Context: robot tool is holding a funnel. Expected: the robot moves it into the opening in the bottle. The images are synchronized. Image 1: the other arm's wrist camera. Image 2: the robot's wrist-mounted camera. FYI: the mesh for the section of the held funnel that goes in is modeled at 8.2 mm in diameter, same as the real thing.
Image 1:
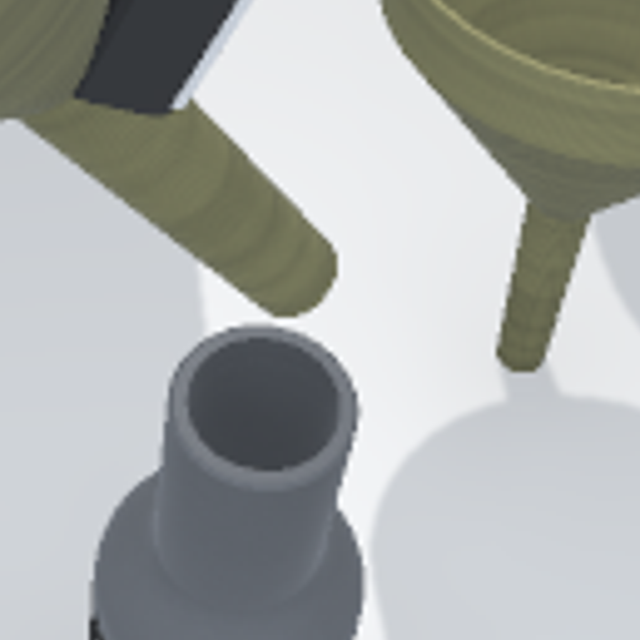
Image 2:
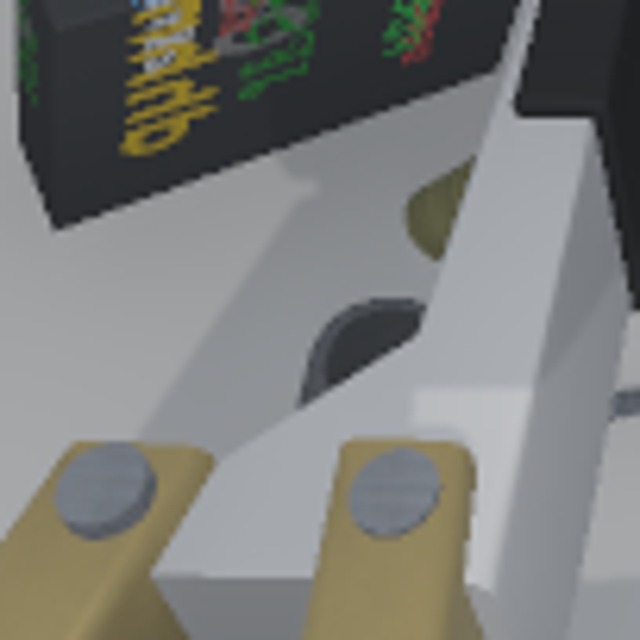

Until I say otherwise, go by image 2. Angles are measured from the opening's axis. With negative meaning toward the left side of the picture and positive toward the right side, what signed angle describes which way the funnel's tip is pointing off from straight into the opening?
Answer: -34°

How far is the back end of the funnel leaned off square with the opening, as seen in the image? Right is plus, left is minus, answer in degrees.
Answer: 34°

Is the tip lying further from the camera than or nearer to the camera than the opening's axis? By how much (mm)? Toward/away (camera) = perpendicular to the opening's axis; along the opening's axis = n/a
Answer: further, 1.8 mm

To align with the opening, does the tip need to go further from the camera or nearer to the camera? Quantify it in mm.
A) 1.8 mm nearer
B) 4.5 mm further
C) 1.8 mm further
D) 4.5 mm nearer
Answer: A

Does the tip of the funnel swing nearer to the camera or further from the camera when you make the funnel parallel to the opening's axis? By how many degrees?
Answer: further, 3°

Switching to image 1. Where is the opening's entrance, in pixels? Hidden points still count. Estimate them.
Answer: x=263, y=403

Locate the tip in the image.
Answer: x=294, y=274

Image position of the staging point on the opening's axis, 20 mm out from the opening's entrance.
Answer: x=292, y=258

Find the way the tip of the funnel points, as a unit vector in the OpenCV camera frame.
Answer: [0.49, 0.38, 0.78]

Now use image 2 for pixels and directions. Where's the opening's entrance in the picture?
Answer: x=391, y=366

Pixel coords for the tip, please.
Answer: x=433, y=224

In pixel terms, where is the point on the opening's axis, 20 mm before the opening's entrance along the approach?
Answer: x=426, y=245

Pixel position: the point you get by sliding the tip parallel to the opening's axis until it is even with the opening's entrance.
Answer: x=397, y=349

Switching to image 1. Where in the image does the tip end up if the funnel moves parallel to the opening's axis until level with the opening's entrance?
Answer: x=265, y=423

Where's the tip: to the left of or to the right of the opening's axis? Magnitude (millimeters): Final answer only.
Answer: right, 0.4 mm
